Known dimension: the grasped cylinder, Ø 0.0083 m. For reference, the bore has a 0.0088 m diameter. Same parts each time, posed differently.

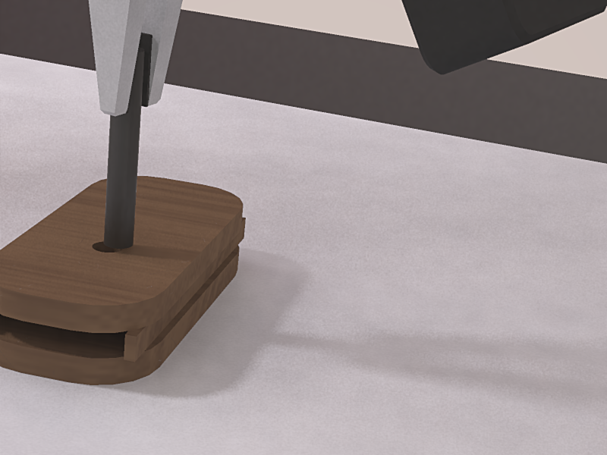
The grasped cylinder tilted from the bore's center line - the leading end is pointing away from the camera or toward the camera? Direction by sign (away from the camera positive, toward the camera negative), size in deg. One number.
0
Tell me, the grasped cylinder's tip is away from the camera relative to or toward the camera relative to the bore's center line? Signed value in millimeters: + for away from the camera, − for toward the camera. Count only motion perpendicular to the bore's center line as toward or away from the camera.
-0.5
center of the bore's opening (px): (107, 247)

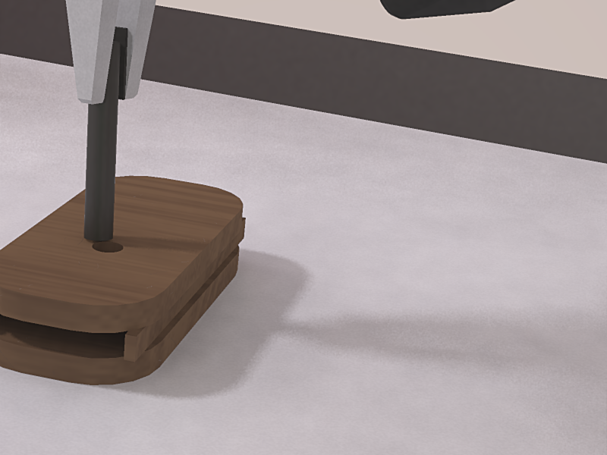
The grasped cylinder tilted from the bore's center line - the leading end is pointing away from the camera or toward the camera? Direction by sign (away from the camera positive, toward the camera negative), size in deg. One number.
-6
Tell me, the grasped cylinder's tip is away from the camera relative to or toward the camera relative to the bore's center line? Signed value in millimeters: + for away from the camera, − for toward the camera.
5.7
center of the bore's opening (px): (107, 247)

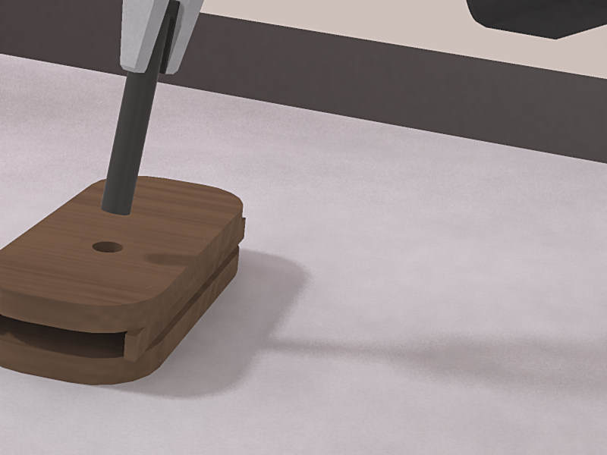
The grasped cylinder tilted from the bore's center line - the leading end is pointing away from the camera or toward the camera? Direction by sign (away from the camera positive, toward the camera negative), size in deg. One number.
-7
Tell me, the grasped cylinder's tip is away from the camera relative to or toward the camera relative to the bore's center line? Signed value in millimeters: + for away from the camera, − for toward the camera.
-4.9
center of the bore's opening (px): (107, 247)

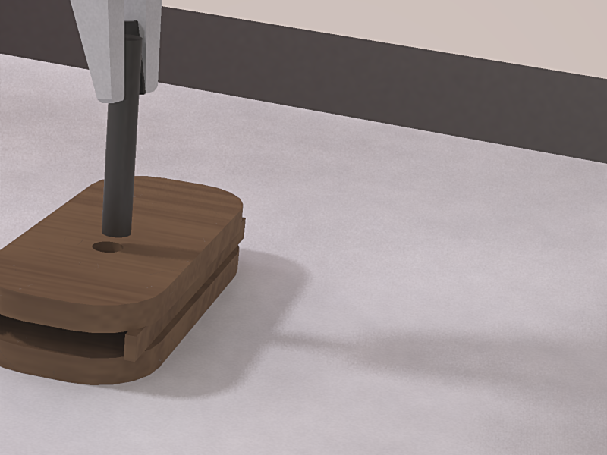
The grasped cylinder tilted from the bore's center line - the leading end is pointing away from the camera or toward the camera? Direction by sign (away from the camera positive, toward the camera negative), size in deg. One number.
0
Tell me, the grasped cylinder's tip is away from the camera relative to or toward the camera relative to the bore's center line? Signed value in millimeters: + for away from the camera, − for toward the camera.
0.5
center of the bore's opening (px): (107, 247)

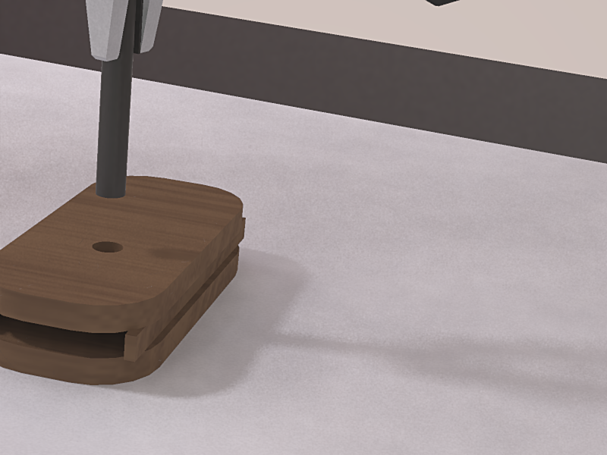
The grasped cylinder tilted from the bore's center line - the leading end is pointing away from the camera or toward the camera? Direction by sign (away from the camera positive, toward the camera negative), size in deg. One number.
0
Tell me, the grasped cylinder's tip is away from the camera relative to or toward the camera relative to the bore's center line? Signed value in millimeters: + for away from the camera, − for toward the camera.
0.0
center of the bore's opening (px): (107, 247)

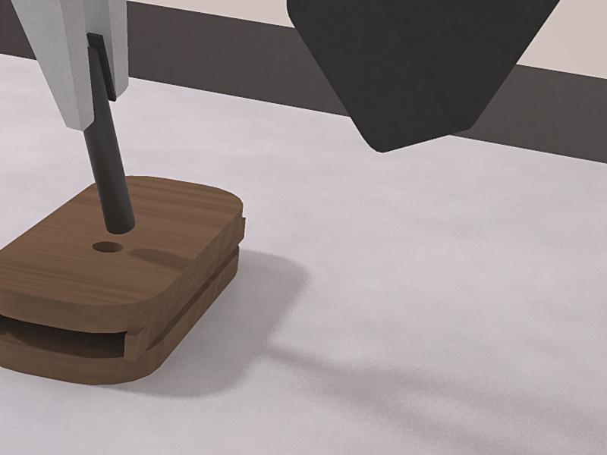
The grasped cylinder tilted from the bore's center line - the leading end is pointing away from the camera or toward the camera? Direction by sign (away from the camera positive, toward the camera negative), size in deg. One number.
19
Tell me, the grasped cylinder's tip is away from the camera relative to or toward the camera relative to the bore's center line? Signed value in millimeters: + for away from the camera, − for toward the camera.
-2.1
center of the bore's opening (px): (107, 247)

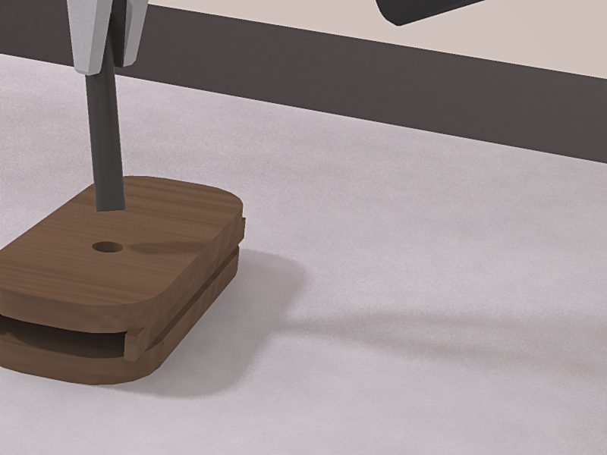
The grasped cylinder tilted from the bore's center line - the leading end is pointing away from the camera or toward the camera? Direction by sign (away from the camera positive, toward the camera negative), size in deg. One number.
-20
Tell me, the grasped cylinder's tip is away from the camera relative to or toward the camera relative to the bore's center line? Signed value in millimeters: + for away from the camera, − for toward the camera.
1.7
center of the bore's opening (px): (107, 247)

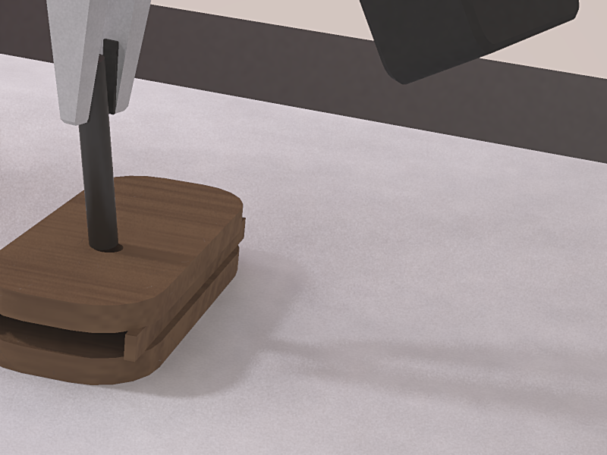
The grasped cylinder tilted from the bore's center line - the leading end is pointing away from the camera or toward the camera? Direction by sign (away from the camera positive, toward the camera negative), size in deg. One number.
9
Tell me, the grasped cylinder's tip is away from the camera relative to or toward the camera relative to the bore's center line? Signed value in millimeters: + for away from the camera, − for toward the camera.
0.7
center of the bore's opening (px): (107, 247)
